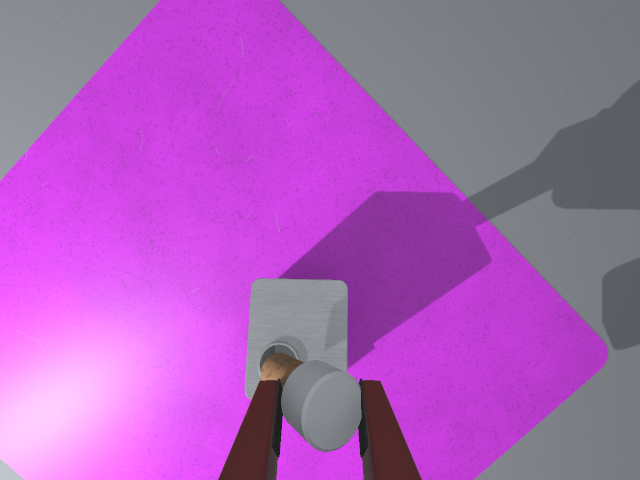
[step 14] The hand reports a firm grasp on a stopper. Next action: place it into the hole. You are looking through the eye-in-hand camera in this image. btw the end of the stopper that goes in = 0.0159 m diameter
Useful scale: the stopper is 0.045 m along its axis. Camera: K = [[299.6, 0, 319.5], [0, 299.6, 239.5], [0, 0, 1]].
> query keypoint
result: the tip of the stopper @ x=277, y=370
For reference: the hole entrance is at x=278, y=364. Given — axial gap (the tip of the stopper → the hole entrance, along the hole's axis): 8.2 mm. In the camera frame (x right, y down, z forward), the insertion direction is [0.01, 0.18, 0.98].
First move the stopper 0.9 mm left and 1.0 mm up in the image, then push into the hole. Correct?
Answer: No. Tilt the stopper's rear end 31.1 deg left and 3.4 deg up in the image, pivoting on its tip. Then make that move, and slide it straight in.
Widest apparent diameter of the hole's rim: 39 px
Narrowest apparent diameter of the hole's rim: 37 px
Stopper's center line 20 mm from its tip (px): x=299, y=385
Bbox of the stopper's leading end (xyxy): [261, 352, 293, 389]
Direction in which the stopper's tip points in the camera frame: [-0.51, 0.10, 0.85]
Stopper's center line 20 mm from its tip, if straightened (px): x=269, y=384
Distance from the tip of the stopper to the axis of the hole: 1.4 mm
